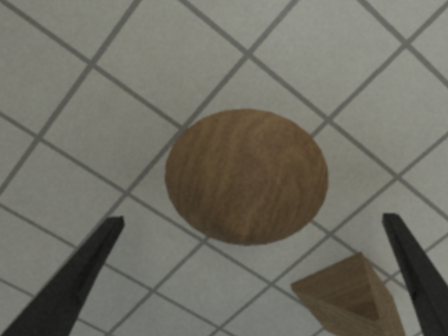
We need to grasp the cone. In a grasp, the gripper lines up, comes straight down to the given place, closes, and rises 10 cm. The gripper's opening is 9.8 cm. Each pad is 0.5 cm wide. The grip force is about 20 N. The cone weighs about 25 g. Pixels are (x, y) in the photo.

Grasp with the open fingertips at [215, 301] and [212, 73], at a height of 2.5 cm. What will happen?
A finger catches its edge, and pushes it aside.
